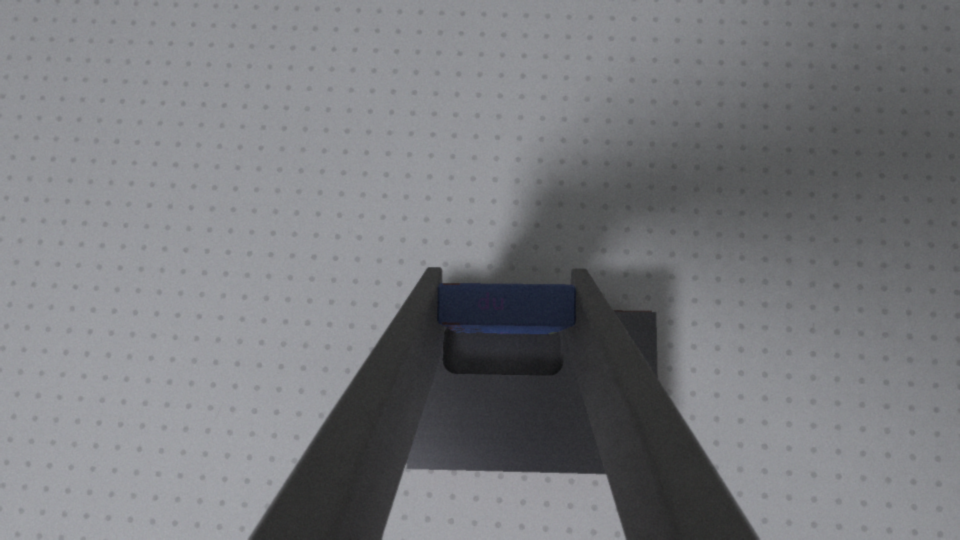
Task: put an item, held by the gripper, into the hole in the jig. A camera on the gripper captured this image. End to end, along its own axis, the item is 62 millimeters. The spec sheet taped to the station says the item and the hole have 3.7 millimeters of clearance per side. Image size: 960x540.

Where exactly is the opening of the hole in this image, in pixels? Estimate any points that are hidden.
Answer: (502, 349)
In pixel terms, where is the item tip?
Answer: (504, 317)
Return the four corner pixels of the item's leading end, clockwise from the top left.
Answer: (455, 303), (554, 304), (554, 332), (455, 330)
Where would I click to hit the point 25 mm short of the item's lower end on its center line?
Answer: (505, 313)
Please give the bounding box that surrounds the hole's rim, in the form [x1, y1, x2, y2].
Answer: [442, 323, 563, 375]
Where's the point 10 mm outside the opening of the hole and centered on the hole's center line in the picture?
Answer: (502, 348)
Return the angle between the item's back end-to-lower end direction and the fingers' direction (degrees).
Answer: 29 degrees
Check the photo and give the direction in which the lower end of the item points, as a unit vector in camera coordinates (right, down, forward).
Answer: [0.04, 0.13, 0.99]
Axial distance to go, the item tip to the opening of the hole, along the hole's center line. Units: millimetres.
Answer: Hard to tell from nearly end-on: roughly 0 to 10 mm. A side view would settle it.
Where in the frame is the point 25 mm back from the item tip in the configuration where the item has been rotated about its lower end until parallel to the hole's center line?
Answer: (504, 313)
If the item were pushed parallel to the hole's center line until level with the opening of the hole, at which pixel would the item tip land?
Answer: (504, 318)
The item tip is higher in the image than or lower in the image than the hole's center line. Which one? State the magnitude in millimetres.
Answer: Higher, 11.5 mm
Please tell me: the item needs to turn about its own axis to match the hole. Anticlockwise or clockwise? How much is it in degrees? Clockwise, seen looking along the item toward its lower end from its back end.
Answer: 0 degrees
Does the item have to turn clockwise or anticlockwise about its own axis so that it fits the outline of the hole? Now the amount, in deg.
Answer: 0 degrees
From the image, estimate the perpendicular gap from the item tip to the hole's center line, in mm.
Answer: 11.5 mm
